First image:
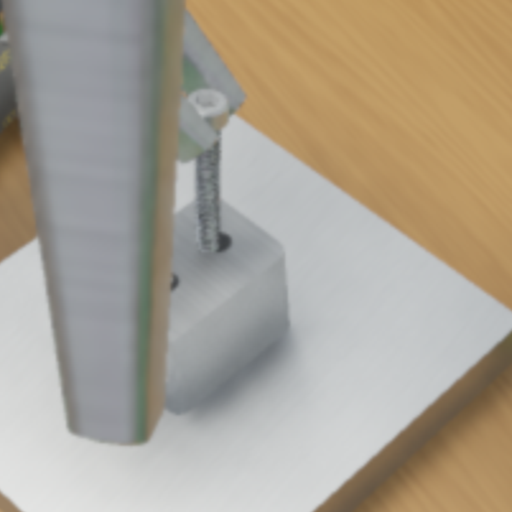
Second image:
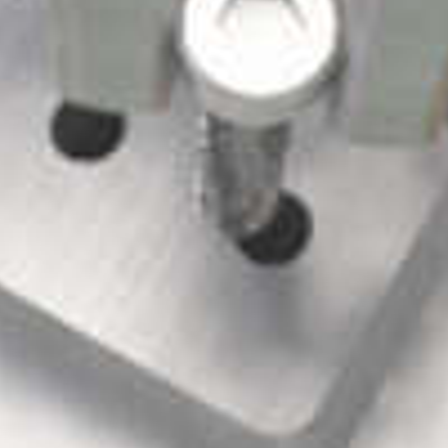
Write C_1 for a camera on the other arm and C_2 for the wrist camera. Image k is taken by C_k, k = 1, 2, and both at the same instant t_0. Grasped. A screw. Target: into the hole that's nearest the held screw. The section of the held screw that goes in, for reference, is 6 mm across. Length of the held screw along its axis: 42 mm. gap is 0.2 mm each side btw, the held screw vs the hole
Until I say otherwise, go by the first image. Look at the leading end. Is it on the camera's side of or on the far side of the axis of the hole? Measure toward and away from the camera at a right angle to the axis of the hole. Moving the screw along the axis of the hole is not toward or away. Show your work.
The first image: leading end at (208, 244), hole at (219, 242)
The second image: leading end at (236, 200), hole at (272, 227)
Let g be the gap along the axis, d the offset away from the first image's camera, and s the offset to the right in the first image
s ≈ -2.7 mm
In the first image it looks -0.4 mm out along the axis: 0.66 g + 0.75 d = -0.4
In the second image it looks -2.1 mm across the axis (right is positive): 0.99 d + 0.11 s = -2.1
Solving: g = 1.5 mm, d = -1.8 mm
=> Camera's side
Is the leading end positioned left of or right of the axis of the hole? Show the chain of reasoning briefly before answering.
Leading end at (208, 244), hole at (219, 242)
Gap along the axis ≈ 1.5 mm
Pushed straight in, it lands at (208, 249)
Its miss has a component of 11.3 px left
Scale that way ≈ 4.22 px/mm
Offset = 11.3 / 4.22 = 2.7 mm
=> Left
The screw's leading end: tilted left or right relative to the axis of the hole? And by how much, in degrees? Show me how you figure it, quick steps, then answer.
Leading end at (208, 244)
30 mm back along its center line: (207, 144)
If it were straight, that would be at (194, 154)
The difference has a component of 14.0 px right
At about 4.6 px/mm, that's 14.0 / 4.6 = 3.0 mm
Its top leans asin(3.0 / 30) = 6° that way, so its leading end points left
=> 6° left
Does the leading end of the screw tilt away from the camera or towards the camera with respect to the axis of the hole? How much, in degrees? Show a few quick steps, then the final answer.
If it were straight, the screw would be seen about 41° from end-on
It's seen about 47° from end-on
Its top leans 47 - 41 = 6° away from the camera, so its leading end points towards the camera
=> 6° towards
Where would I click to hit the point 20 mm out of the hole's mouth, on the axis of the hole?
(211, 183)
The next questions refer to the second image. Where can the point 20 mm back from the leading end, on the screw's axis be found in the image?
(246, 129)
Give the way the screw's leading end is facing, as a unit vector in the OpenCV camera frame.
[-0.07, 0.32, 0.95]
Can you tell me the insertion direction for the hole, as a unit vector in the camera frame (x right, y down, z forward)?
[0.06, 0.37, 0.93]
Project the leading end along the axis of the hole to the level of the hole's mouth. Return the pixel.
(238, 206)
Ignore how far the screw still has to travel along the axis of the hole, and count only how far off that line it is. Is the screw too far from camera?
Yes
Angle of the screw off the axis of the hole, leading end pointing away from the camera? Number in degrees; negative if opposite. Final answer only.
5
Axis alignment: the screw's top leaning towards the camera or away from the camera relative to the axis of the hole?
Towards
